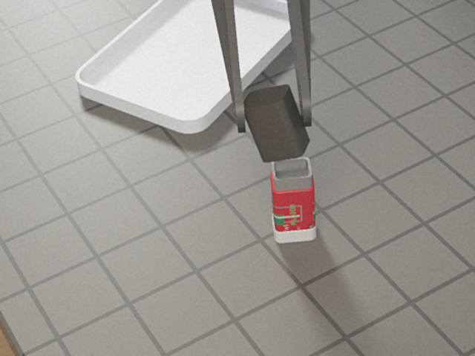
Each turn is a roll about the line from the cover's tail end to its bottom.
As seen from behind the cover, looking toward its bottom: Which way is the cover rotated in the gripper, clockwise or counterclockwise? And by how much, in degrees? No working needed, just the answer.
21 degrees clockwise
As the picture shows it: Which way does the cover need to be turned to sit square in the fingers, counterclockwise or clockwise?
Counterclockwise
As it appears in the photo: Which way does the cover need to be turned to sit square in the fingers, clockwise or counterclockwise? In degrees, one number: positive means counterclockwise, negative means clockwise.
21
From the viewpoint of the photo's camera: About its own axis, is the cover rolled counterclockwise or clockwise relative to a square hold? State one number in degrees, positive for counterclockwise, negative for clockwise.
-21
